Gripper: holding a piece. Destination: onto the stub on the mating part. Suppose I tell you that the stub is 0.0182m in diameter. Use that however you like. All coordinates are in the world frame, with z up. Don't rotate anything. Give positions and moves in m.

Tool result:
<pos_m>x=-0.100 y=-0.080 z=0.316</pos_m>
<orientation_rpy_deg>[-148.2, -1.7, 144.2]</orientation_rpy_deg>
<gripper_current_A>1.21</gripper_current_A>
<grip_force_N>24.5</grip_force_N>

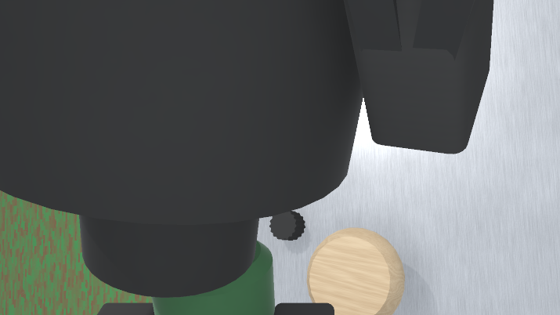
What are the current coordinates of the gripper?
x=-0.100 y=-0.080 z=0.316
